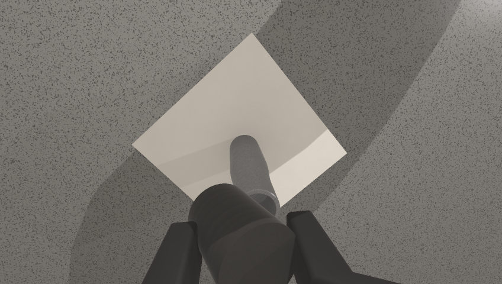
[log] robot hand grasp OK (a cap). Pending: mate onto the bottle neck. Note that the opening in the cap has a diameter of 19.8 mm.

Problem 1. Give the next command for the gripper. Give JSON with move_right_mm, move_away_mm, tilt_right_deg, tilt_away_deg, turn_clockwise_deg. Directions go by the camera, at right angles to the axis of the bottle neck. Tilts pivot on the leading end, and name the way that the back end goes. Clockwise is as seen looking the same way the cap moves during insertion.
{"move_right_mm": 14.4, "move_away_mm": 3.7, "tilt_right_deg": -22, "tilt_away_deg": 3, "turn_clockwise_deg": 0}
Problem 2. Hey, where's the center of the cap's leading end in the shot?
(219, 213)
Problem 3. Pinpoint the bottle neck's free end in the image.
(257, 210)
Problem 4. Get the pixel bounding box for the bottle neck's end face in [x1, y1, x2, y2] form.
[234, 189, 280, 230]
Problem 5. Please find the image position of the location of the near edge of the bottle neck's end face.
(256, 189)
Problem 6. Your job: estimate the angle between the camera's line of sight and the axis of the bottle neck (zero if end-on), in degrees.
32 degrees
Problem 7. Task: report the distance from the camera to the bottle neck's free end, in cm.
9.8 cm
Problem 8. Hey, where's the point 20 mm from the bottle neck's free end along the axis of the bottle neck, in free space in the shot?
(265, 244)
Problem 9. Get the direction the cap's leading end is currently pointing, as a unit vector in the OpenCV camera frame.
[-0.46, -0.16, 0.87]
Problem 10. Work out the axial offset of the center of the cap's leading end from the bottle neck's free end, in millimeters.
5.5 mm
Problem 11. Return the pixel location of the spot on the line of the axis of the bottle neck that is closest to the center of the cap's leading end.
(259, 218)
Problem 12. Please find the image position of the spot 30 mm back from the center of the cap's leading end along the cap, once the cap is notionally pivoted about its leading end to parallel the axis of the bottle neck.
(215, 281)
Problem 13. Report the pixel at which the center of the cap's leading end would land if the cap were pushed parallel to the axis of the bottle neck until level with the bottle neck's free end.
(220, 205)
